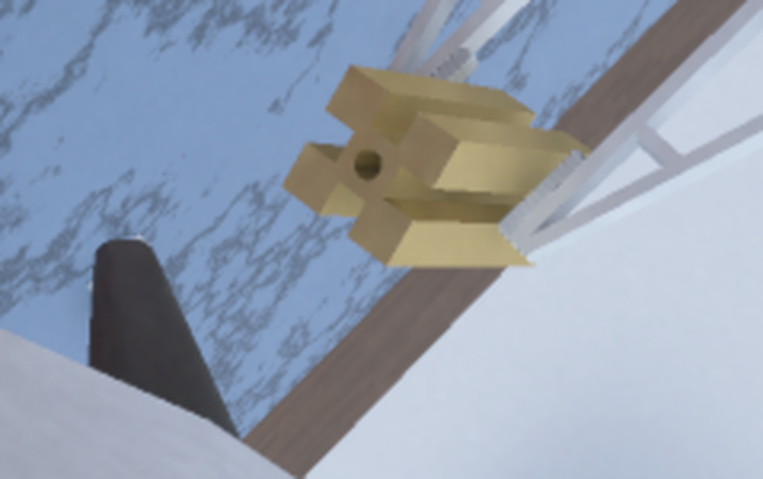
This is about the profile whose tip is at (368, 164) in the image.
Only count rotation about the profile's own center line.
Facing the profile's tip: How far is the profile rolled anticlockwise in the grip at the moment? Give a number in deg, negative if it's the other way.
+8
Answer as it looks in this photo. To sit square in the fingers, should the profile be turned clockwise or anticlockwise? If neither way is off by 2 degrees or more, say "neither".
Clockwise
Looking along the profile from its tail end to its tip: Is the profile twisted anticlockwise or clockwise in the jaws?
Clockwise
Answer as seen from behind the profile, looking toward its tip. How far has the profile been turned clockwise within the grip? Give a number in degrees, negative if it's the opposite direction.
+8
